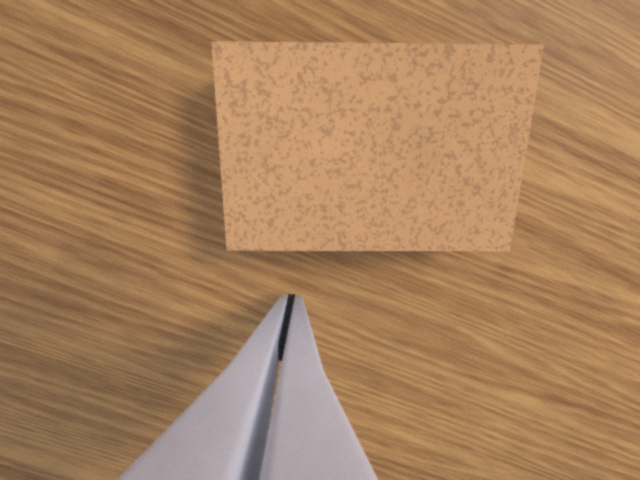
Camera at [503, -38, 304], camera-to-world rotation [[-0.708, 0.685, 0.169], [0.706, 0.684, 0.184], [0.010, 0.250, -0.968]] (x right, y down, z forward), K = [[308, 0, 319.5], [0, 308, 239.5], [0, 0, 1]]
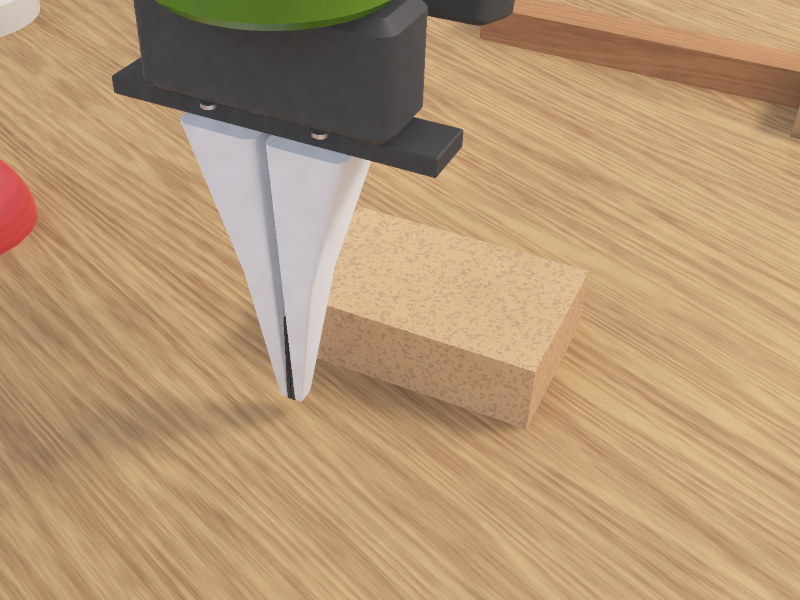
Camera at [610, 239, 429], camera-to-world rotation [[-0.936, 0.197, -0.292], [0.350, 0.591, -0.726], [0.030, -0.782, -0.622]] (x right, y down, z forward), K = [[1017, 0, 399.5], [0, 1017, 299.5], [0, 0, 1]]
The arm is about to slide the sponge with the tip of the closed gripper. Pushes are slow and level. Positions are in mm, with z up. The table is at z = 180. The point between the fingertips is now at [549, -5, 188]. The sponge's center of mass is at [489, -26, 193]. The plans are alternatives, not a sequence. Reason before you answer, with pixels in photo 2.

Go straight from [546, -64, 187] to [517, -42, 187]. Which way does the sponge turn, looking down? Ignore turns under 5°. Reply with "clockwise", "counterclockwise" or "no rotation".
Center of mass: [436, 309]
Path: [262, 292] to [351, 311]
Looking along the push, its line passes 4 mm right of the center of mass.
That leaves almost no lever to turn it.
Answer: no rotation

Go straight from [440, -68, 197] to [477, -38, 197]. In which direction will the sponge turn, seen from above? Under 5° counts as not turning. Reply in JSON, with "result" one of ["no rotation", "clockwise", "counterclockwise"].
Center of mass: [436, 309]
Path: [510, 216] to [455, 275]
Looking along the push, its line passes 1 mm right of the center of mass.
That leaves almost no lever to turn it.
Answer: {"result": "no rotation"}

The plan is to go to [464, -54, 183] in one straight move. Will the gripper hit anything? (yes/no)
Path of the gripper's tip: [295, 393] to [467, 274]
Height above the table: 8 mm to 3 mm
After 24 mm, a finger hits the sponge at [361, 315].
Answer: yes

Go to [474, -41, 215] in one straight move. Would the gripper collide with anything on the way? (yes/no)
Path of the gripper's tip: [295, 393] to [462, 231]
Height above the table: 8 mm to 35 mm
After 25 mm, a finger hits the sponge at [360, 316].
Answer: yes

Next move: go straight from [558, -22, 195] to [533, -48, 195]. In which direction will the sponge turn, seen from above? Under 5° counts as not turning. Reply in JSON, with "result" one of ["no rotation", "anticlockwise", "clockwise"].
Center of mass: [436, 309]
Path: [255, 353] to [306, 294]
Looking along the push, its line passes 46 mm left of the center of mass.
Pushing on the left turns it clockwise.
Answer: {"result": "clockwise"}
